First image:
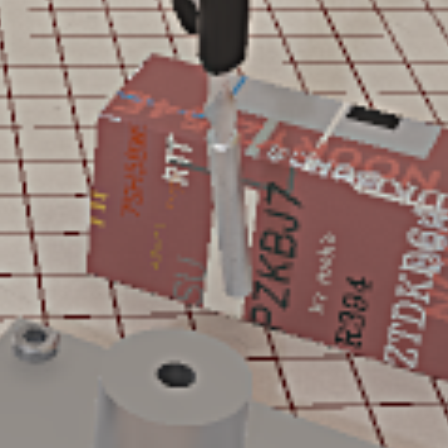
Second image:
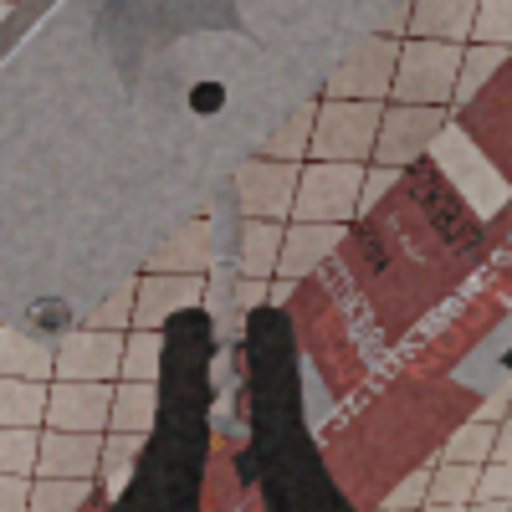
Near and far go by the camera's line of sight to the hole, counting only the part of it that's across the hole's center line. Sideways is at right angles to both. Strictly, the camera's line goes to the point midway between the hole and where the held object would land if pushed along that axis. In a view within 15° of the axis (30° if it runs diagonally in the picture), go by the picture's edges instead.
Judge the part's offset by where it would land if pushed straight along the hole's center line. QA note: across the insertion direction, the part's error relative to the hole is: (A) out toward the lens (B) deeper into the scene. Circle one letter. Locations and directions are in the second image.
B

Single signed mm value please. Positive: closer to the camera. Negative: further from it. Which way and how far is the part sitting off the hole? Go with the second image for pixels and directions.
-6

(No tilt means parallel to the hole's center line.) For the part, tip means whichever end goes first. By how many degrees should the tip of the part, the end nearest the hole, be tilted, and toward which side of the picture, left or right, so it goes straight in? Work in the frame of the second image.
7° to the left

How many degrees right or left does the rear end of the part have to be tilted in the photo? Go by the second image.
7° right.

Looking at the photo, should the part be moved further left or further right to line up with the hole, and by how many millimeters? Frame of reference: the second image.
Further right, 3 mm

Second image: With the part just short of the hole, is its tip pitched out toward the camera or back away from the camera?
Back away from the camera

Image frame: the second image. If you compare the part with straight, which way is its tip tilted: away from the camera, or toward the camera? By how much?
Away from the camera, 21 degrees
